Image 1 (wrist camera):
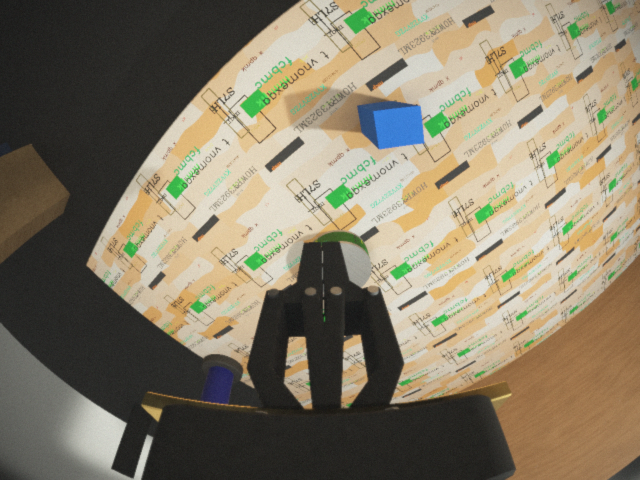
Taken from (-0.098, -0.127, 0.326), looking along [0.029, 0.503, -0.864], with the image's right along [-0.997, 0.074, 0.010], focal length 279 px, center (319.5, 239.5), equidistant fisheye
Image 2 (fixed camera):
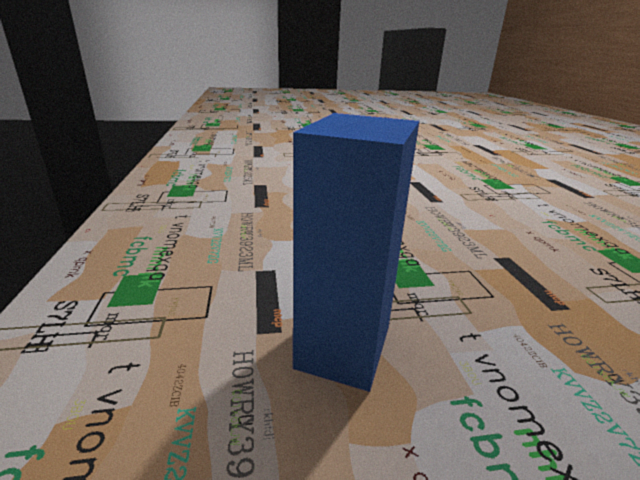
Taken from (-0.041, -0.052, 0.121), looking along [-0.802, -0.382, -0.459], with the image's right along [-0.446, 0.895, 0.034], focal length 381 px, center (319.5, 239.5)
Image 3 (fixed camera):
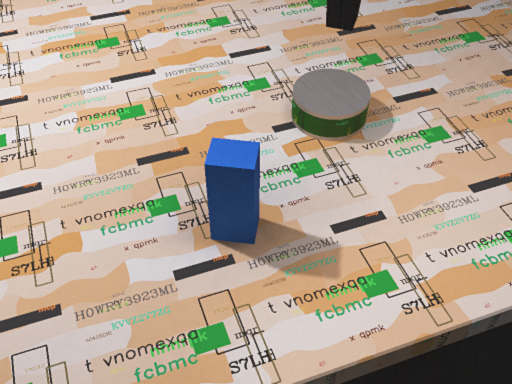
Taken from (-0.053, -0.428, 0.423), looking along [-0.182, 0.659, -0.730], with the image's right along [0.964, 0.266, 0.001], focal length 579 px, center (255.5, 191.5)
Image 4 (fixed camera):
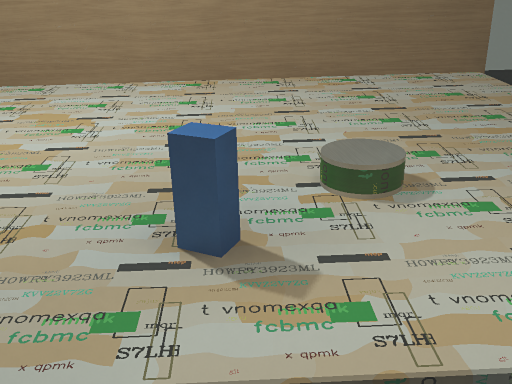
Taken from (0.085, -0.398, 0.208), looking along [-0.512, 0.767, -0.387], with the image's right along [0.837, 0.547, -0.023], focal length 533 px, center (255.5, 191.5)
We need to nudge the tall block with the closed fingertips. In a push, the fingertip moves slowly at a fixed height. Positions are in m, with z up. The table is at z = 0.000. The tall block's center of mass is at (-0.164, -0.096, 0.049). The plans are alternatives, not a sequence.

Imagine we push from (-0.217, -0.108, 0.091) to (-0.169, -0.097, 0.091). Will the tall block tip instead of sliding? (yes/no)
yes

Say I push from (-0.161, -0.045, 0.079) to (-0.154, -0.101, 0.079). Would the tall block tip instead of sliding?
Yes.
